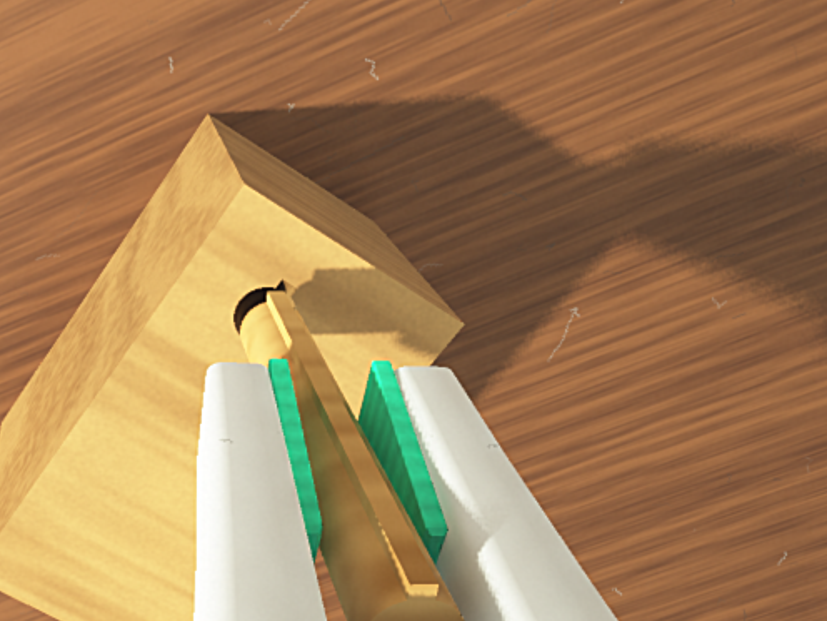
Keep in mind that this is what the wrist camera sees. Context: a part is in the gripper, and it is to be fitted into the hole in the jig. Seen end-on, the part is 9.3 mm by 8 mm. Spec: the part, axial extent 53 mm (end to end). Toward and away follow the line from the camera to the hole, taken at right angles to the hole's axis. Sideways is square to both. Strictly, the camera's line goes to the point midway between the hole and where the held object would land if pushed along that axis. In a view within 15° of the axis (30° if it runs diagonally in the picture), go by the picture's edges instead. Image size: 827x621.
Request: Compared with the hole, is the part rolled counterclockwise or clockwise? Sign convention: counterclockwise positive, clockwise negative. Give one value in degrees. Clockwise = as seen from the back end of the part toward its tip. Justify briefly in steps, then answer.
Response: Across its tip, its midline runs from (240, 330) to (303, 330)
Matched to the hole, that would run from (246, 315) to (297, 345)
So it's rolled about 31° counterclockwise
Answer: 31
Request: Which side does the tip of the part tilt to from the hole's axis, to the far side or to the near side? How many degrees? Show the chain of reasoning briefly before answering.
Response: If it were straight, the part would be seen about 26° from end-on
It's seen about 28° from end-on
Its back end leans 28 - 26 = 2° to the far side, so its tip points to the near side
Answer: 2° to the near side
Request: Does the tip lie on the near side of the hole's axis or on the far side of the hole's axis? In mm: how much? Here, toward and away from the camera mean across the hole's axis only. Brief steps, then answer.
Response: Tip at (272, 330), hole at (265, 316)
Gap along the axis ≈ 6.8 mm
Pushed straight in, it lands at (263, 309)
Its miss has a component of 6.9 px to the near side
Scale that way ≈ 6.93 px/mm
Offset = 6.9 / 6.93 = 1.0 mm
Answer: 1.0 mm to the near side
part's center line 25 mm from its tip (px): (320, 436)
